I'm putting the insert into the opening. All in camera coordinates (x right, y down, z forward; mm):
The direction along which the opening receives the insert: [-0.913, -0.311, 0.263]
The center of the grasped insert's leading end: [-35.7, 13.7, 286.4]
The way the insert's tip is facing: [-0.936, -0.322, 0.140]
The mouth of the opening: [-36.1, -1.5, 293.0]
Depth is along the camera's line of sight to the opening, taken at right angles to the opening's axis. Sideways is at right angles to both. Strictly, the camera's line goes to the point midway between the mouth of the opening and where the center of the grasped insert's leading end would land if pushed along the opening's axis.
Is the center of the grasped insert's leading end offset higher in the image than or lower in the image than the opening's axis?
lower
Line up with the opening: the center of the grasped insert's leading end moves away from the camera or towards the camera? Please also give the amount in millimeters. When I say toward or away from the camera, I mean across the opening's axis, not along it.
4 mm away
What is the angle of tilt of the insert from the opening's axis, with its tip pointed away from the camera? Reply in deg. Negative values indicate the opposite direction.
-7
